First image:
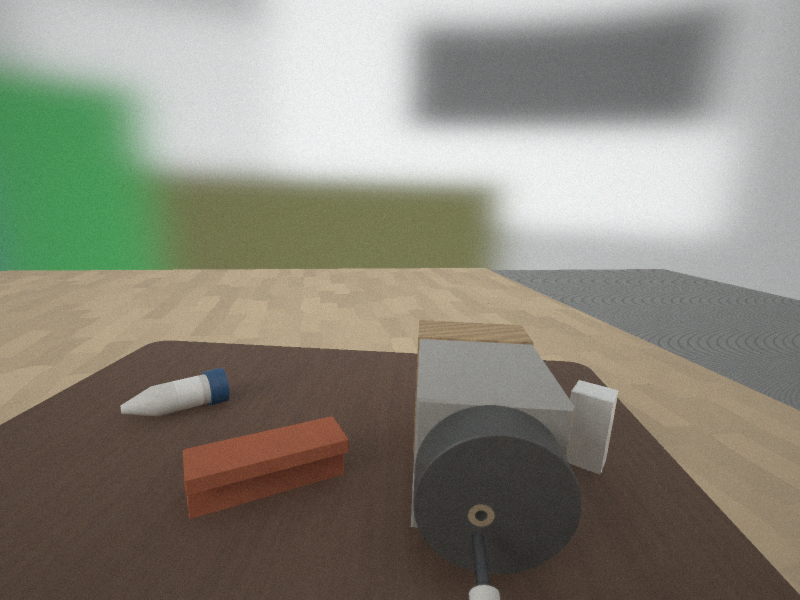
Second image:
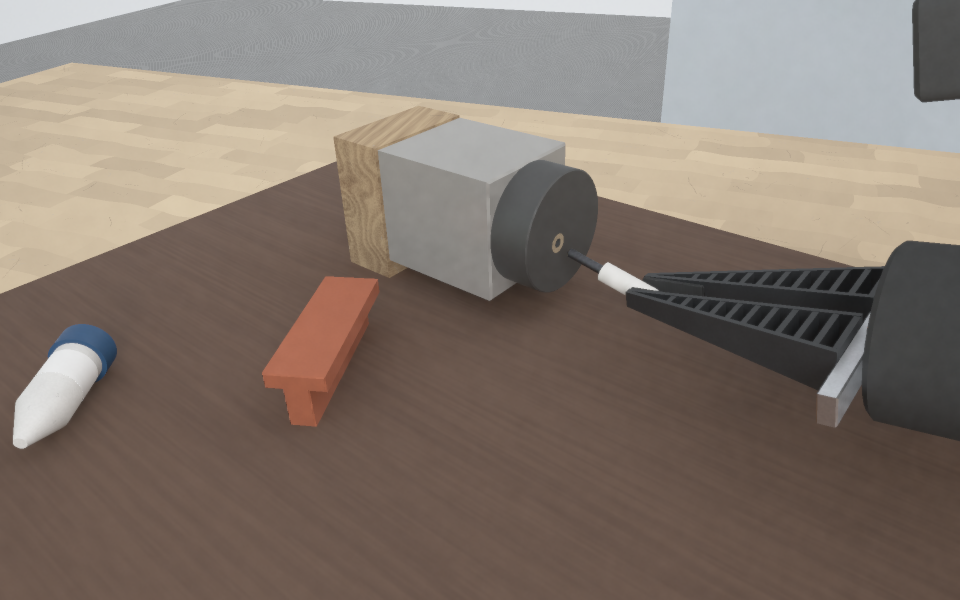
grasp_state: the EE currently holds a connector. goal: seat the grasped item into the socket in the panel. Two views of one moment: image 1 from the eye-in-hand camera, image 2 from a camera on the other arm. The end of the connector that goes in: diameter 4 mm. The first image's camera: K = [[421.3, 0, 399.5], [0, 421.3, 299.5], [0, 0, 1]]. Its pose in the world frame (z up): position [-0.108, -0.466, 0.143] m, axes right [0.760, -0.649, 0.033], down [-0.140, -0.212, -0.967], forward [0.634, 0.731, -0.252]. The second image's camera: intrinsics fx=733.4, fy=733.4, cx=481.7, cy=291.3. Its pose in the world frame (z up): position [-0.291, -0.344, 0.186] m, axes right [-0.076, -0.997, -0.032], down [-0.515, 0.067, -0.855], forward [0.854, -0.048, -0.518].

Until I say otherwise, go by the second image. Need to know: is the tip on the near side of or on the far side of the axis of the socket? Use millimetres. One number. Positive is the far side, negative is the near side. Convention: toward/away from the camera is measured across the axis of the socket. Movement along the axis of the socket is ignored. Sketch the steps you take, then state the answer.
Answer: The second image: tip at (568, 251), socket at (557, 243)
The first image: tip at (477, 534), socket at (481, 515)
Let g be the gap along the axis, d the offset away from the second image's camera, and s the offset downward in the second image
s ≈ 2.1 mm
In the second image it looks 5.8 mm out along the axis: 0.87 g + 0.5 d = 5.8
In the first image it looks -2.2 mm across the axis (right is positive): 0.71 d - 0.7 s = -2.2
Solving: g = 7.3 mm, d = -1.0 mm
=> -1.0
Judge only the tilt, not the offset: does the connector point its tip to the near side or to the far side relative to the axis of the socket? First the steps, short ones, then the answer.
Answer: If it were straight, the connector would be seen about 61° from end-on
It's seen about 69° from end-on
Its rear end leans 69 - 61 = 8° to the far side, so its tip points to the near side
=> Near side
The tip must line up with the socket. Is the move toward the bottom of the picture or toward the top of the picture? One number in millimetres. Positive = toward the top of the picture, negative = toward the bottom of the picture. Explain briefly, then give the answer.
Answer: Tip at (568, 251), socket at (557, 243)
Gap along the axis ≈ 7.2 mm
Pushed straight in, it lands at (555, 247)
Its miss has a component of 4.8 px toward the bottom of the picture
Scale that way ≈ 2.28 px/mm
Offset = 4.8 / 2.28 = 2.1 mm
=> 2.1
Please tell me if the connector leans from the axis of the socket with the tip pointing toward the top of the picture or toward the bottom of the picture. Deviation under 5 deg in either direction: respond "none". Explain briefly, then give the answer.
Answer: Tip at (568, 251)
30 mm back along its center line: (627, 284)
If it were straight, that would be at (629, 272)
The difference has a component of 12.6 px toward the bottom of the picture
At about 2.42 px/mm, that's 12.6 / 2.42 = 5.2 mm
Its rear end leans asin(5.2 / 30) = 10° that way, so its tip points toward the top of the picture
=> Up
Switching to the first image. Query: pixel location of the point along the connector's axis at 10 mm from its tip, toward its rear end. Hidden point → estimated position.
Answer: (481, 565)
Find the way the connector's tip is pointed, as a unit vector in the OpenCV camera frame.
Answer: [0.06, -0.45, 0.89]
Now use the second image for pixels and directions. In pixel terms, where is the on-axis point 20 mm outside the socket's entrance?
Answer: (596, 256)
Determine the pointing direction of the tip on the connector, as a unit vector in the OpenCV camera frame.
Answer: [-0.76, -0.48, 0.43]
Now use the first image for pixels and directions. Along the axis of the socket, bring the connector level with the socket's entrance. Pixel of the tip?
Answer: (475, 518)
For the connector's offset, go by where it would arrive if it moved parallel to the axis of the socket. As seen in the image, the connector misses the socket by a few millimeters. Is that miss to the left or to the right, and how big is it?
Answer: To the left, 2.2 mm
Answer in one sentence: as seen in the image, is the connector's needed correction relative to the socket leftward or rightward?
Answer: Its needed correction is rightward.
